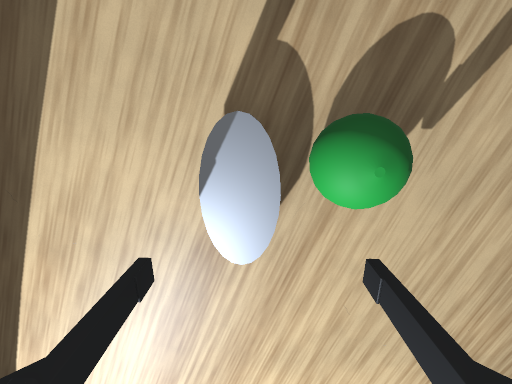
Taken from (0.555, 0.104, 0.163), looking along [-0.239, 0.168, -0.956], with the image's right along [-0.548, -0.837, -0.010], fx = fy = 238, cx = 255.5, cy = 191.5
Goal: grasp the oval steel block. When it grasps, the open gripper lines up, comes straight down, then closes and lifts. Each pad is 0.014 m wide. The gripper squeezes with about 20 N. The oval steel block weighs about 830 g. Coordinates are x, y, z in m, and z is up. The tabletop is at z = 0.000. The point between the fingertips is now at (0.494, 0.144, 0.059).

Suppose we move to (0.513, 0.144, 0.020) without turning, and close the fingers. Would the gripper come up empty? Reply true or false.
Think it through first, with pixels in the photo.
Open fingertips: (159, 211) and (325, 212)
Their height above the table: 0.020 m
Way in: clear.
The fingers overlap it by 0.010 m from their tips.
Width at the pads: 0.046 m
Once gripped, the pads press on it head-on.
Weight: about 830 g
Center of mass: (241, 188), 0.014 m horizontally from the middle of where it's gripped
The pads can hold that.
Answer: false
